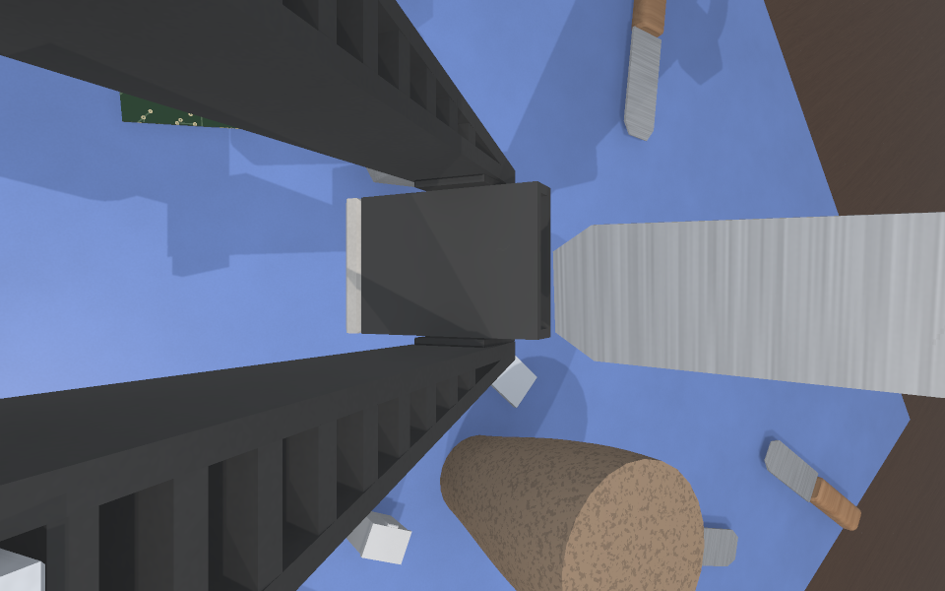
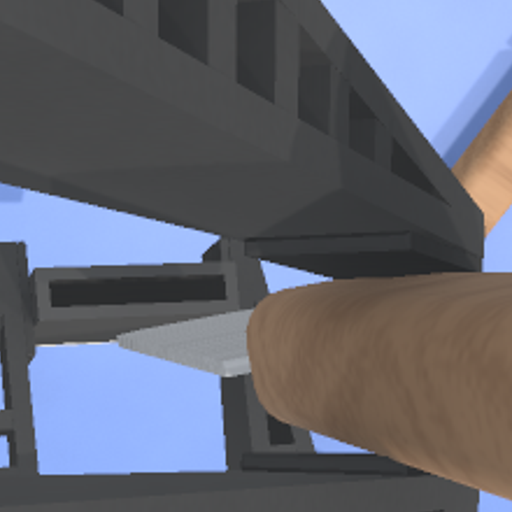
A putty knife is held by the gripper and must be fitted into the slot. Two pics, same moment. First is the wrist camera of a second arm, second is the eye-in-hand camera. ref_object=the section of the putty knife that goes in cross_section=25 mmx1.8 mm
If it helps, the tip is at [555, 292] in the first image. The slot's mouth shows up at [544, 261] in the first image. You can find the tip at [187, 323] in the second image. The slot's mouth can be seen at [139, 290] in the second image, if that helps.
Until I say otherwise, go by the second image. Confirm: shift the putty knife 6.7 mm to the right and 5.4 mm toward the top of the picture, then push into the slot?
No. That move goes the wrong way. Swing the putty knife's back end 3° to the left and 8° toward the top of the picture, pivoting on its tip. Twist it 8° clockwise, as seen from its back end. Shift the putty knife 6.7 mm to the left and 5.4 mm toward the top of the picture. Then push it straight in.

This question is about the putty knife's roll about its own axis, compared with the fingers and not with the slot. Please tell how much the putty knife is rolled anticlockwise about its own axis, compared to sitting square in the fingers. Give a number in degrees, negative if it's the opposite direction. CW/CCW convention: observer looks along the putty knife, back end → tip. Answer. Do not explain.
+13
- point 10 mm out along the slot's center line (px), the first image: [592, 260]
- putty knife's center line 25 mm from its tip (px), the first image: [691, 296]
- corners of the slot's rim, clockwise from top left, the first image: [540, 192], [547, 195], [547, 328], [540, 329]
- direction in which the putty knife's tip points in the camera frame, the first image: [-0.83, -0.04, 0.56]
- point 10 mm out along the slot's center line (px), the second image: [149, 281]
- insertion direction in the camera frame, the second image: [-0.35, -0.01, 0.94]
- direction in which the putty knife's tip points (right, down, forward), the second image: [-0.39, -0.15, 0.91]
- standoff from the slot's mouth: 4.2 mm
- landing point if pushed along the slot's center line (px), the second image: [182, 326]
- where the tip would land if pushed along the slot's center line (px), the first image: [534, 292]
